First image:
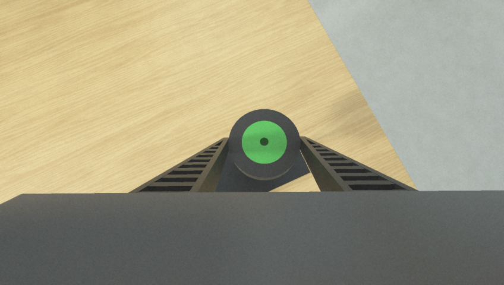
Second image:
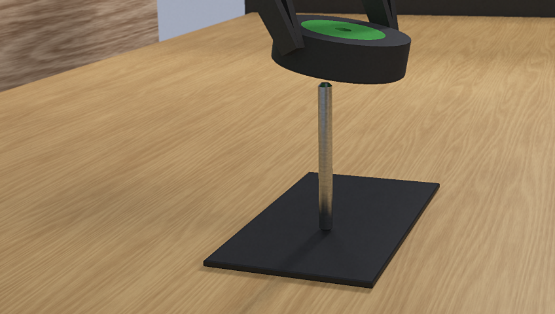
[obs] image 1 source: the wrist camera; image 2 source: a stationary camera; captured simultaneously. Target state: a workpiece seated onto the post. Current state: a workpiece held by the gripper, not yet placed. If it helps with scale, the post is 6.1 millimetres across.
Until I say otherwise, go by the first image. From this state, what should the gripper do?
Tilt the workpiece's top 3° right and 9° down in the image, pivoting on its leading end. Move the workpiece 1.2 mm right and 6.1 mm down in the image. Then guide it straight on.
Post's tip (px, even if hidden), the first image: (264, 155)
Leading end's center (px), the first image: (263, 147)
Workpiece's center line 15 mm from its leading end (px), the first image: (264, 141)
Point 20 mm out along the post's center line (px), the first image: (266, 152)
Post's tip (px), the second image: (324, 82)
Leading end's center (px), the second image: (337, 65)
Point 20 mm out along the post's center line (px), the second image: (324, 35)
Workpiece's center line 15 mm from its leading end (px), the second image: (343, 30)
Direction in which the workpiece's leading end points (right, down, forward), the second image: [-0.12, 0.94, 0.33]
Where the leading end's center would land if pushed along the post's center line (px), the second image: (337, 84)
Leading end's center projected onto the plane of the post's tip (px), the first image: (263, 148)
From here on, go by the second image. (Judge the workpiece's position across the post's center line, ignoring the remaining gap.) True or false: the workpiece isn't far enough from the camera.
True
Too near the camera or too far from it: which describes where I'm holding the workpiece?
Too near the camera.
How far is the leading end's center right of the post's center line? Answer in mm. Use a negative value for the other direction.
5.4
